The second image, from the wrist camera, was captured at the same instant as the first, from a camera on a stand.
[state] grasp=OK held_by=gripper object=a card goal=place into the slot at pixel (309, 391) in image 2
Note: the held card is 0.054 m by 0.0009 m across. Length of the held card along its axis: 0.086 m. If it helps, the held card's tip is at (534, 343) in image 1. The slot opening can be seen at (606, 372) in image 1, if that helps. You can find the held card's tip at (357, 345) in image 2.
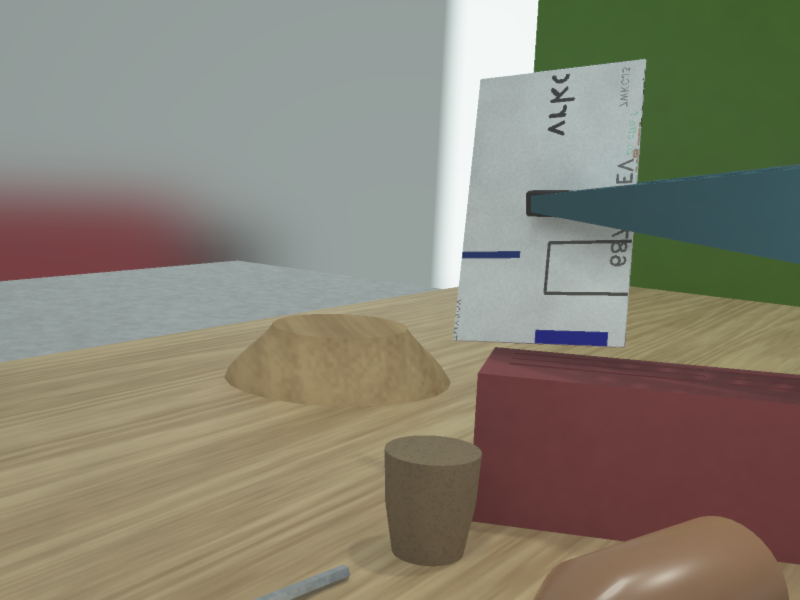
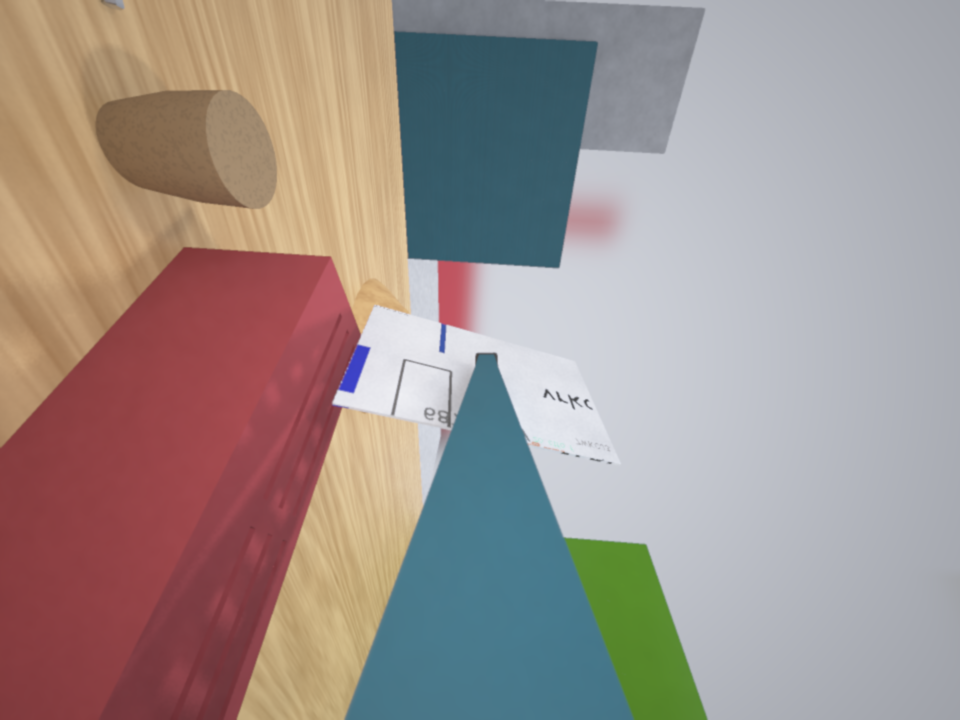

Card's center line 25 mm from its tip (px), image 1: (542, 261)
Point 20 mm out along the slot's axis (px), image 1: (612, 303)
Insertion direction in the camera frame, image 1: [-0.05, 0.99, 0.15]
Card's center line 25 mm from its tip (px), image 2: (434, 364)
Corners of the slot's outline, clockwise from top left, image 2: (339, 313), (341, 317), (267, 499), (263, 496)
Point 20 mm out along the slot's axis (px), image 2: (384, 396)
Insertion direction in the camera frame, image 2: [-1.00, -0.07, 0.02]
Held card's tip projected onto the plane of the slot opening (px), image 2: (341, 343)
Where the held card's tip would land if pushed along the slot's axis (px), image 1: (533, 361)

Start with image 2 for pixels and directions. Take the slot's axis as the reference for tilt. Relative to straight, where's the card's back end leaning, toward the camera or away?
It's leaning away from the camera.

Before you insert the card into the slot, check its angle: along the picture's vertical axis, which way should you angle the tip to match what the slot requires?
Down

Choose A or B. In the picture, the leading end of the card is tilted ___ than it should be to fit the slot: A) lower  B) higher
B

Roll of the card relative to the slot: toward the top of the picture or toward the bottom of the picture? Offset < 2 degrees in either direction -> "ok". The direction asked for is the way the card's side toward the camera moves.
Up

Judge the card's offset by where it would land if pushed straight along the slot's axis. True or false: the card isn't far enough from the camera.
False

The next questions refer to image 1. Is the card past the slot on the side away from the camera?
Yes

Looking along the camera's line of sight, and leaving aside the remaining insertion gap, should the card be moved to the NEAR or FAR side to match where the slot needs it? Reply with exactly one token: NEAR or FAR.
NEAR
